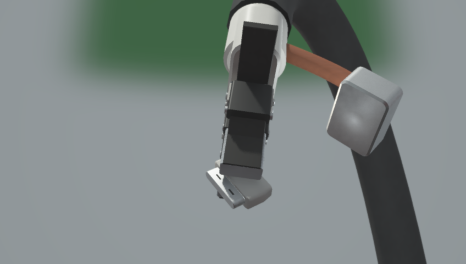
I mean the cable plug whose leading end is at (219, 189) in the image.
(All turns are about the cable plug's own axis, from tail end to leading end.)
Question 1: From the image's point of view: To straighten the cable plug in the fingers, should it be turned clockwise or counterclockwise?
Clockwise
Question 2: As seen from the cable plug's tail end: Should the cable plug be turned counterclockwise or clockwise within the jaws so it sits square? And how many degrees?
6° counterclockwise
